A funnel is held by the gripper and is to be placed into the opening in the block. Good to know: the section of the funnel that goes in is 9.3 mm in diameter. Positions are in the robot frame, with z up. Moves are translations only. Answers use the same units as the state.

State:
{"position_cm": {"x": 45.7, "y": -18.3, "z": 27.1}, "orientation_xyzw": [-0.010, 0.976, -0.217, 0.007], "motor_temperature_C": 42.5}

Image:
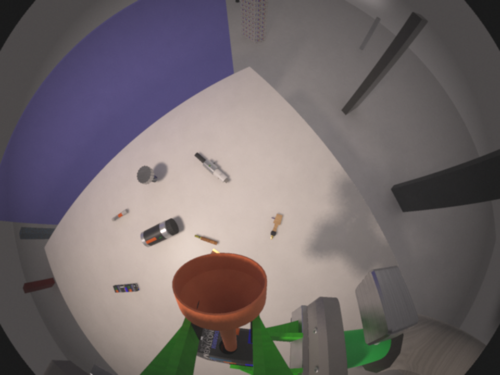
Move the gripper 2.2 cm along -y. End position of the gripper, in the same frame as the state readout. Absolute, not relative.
{"x": 45.7, "y": -20.5, "z": 27.1}
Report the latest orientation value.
[-0.010, 0.976, -0.217, 0.007]
